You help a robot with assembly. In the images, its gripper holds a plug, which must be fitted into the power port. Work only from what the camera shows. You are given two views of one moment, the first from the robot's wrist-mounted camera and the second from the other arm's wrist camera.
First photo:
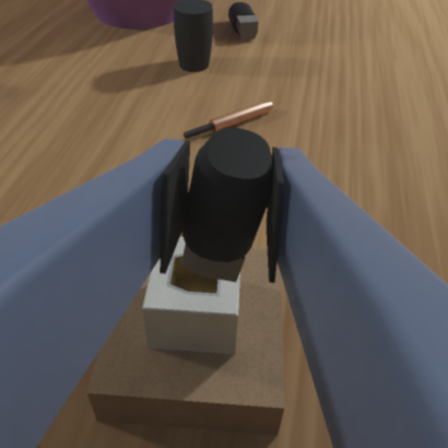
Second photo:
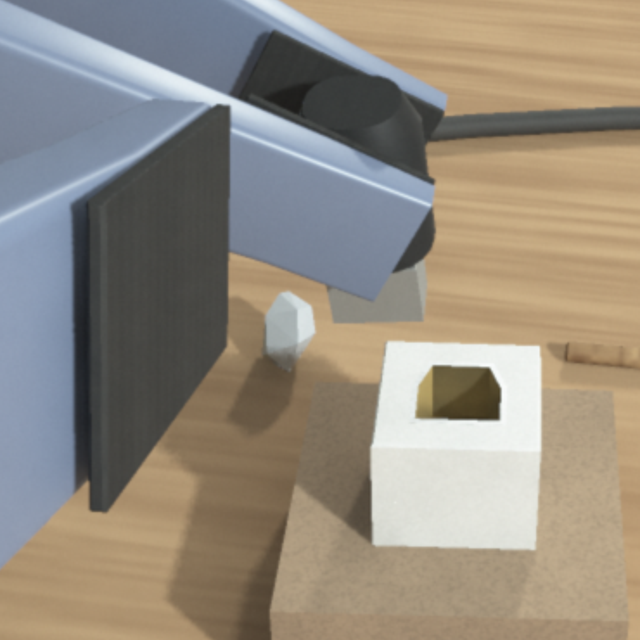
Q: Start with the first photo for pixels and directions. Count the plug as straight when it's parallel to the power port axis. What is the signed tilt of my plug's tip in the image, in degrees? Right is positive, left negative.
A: -8°
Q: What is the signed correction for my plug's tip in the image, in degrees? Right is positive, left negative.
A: 8°
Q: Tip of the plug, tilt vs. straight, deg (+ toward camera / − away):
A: -6°
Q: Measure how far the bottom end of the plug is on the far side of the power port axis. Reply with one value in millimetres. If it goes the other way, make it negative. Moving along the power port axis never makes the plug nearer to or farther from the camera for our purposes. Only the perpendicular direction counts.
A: -12.9
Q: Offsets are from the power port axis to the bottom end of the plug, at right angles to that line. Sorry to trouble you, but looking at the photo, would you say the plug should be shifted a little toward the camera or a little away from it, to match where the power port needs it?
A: away
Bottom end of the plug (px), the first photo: (211, 254)
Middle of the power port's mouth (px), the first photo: (195, 272)
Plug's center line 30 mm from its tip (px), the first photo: (232, 178)
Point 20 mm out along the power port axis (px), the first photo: (194, 229)
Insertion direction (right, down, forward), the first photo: [-0.03, 0.77, 0.64]
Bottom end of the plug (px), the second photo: (382, 291)
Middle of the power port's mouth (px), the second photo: (459, 392)
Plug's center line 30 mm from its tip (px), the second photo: (359, 145)
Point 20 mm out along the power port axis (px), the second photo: (461, 297)
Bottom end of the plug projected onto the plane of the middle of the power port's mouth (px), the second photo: (384, 412)
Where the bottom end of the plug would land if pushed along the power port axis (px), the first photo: (210, 308)
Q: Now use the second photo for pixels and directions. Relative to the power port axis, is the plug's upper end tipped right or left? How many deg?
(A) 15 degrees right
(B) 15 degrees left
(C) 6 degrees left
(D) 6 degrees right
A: C
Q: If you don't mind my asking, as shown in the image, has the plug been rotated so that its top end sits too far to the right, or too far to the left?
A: Its top end sits 6° too far to the left.
